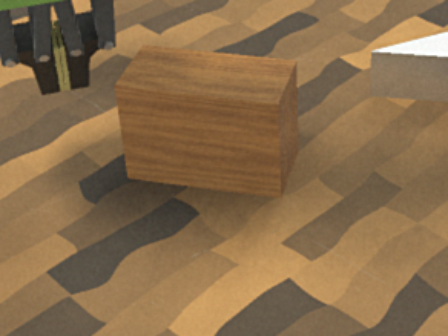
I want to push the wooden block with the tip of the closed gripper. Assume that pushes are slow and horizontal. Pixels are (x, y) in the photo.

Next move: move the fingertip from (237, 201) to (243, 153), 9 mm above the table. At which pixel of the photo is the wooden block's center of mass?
(211, 120)

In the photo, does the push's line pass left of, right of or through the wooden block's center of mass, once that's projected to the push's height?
Right of it

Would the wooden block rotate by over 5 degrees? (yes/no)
yes
